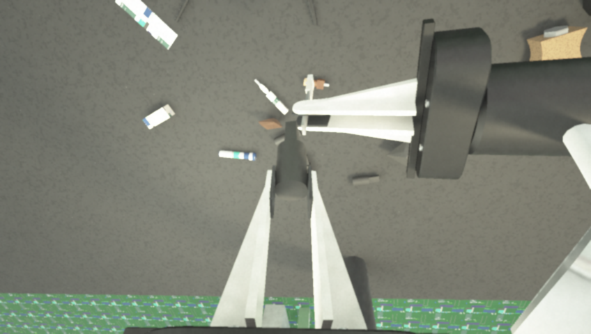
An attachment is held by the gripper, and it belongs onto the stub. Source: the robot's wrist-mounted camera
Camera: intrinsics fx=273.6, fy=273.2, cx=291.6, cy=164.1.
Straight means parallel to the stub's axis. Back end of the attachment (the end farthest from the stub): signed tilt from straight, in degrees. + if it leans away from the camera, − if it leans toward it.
8°
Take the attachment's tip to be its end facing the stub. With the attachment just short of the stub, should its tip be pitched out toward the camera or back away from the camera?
Back away from the camera
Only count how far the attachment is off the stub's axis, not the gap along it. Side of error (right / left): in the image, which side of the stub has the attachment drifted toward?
Left
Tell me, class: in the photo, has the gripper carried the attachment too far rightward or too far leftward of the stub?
It has carried it too far leftward.
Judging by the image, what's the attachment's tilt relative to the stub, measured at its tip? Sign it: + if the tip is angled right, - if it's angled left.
-7°
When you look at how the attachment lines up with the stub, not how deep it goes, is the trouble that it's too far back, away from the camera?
No
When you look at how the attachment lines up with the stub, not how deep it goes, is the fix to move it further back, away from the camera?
Yes
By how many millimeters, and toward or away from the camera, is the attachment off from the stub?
2.2 mm toward the camera.
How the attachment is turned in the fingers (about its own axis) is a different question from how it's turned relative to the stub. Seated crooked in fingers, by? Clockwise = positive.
-10°
